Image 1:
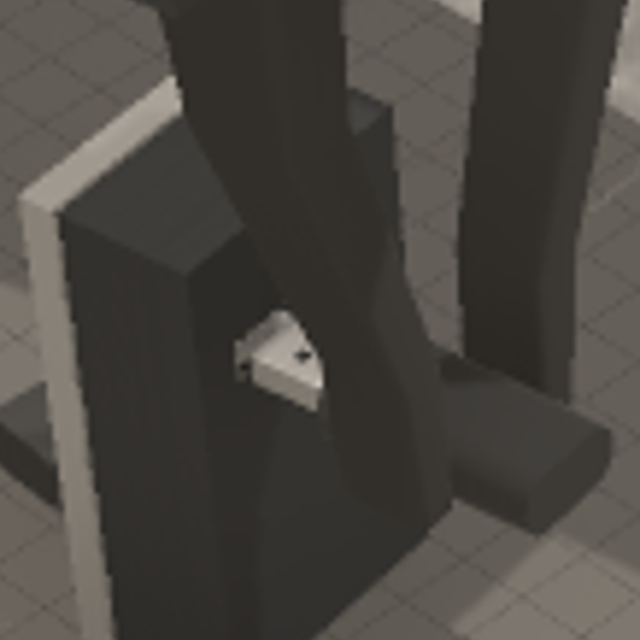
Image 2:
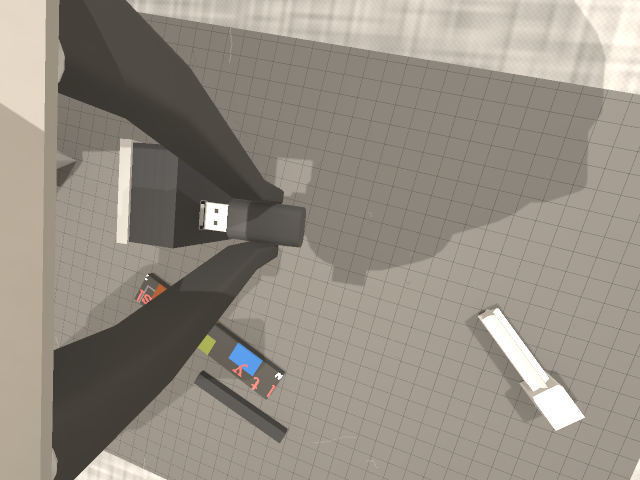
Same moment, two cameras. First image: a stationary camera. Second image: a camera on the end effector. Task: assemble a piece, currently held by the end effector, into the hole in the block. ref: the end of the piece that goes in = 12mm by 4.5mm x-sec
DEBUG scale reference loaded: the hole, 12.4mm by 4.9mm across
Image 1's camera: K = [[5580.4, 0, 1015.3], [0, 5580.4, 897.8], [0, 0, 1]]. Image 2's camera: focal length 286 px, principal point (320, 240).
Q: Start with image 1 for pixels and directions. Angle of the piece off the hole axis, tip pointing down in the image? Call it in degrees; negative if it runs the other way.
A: 0

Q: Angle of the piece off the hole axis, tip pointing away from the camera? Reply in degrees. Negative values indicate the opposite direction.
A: 0
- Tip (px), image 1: (281, 341)
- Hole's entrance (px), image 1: (269, 335)
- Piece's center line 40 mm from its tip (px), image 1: (543, 468)
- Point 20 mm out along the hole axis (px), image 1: (398, 397)
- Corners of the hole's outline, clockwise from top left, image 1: (235, 347), (300, 293), (303, 323), (238, 378)
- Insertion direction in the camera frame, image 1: [-0.83, -0.41, 0.38]
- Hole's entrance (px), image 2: (203, 215)
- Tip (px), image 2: (207, 215)
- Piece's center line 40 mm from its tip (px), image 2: (293, 226)
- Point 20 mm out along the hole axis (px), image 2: (244, 220)
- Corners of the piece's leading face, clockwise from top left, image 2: (205, 201), (210, 202), (209, 228), (203, 229)
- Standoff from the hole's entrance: 1.9 mm
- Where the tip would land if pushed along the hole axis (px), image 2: (203, 215)
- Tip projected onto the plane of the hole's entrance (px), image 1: (269, 335)
